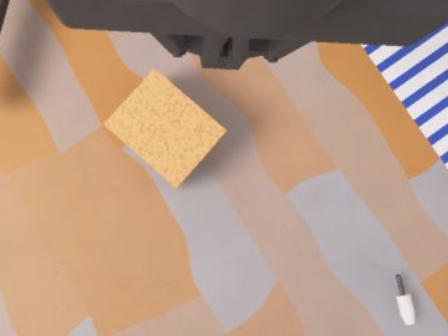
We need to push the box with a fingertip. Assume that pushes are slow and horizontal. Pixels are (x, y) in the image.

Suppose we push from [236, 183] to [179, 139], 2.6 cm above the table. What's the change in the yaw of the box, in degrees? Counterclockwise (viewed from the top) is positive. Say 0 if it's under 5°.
0
